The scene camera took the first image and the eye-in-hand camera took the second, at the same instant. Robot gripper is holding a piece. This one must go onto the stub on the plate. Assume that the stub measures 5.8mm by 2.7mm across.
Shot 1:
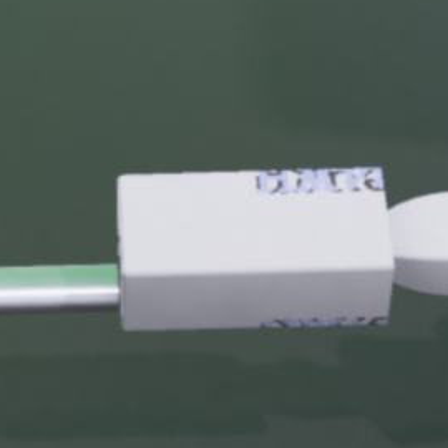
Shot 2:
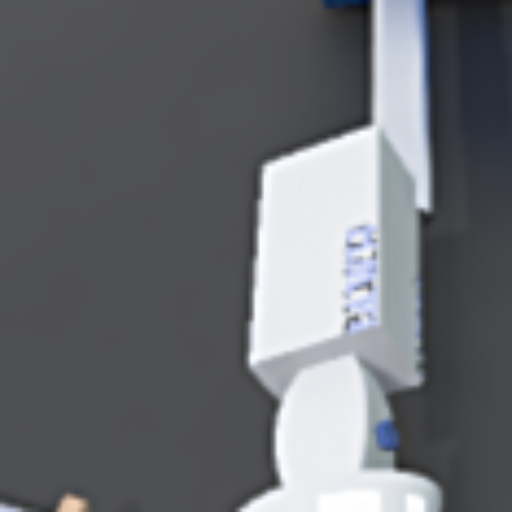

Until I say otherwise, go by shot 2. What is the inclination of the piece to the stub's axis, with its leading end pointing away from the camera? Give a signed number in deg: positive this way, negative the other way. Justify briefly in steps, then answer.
If it were straight, the piece would be seen about 44° from end-on
It's seen about 44° from end-on
Its tail end leans 44 - 44 = 0°
Answer: 0
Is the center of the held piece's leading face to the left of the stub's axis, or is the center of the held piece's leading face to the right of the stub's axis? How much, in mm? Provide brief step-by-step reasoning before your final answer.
Leading end at [340, 173], stub at [402, 219]
Gap along the axis ≈ 0.2 mm
Pushed straight on, it lands at [340, 172]
Its miss has a component of 61.8 px to the left
Scale that way ≈ 10.76 px/mm
Offset = 61.8 / 10.76 = 5.7 mm
Answer: Left, 5.7 mm
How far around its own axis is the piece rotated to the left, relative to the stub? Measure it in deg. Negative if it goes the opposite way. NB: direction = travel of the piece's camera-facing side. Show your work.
Across its leading end, its midline runs from [284, 193] to [399, 153]
Matched to the stub, that would run from [277, 179] to [404, 168]
So it's rolled about 19° to the left
Answer: +19
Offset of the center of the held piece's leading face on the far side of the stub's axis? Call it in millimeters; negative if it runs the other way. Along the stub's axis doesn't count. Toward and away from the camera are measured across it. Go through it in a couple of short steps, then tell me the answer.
Shot 2: leading end at [340, 173], stub at [402, 219]
Shot 1: leading end at [119, 253], stub at [117, 287]
Let g be the gap along the axis, d the offset away from shot 2's camera, and s the offset to the right in shot 2
s ≈ -5.7 mm
In shot 2 it looks -4.4 mm out along the axis: 0.71 g + 0.7 d + 0.02 s = -4.4
In shot 1 it looks 0.3 mm out along the axis: 1.0 g - 0.01 d - 0.01 s = 0.3
Solving: g = 0.2 mm, d = -6.3 mm
Answer: -6.3
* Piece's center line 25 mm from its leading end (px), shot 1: [399, 245]
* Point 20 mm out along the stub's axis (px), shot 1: [333, 282]
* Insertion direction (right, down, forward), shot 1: [-1.00, 0.03, 0.05]
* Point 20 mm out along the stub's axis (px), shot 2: [405, 383]
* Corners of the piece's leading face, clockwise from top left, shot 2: [261, 164], [378, 122], [418, 183], [305, 221]
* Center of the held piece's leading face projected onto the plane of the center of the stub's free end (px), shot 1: [117, 253]
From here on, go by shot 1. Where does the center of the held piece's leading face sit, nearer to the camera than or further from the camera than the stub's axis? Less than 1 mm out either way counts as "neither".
Nearer
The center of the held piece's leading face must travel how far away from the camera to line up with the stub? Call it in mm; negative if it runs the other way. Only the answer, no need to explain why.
+7.9
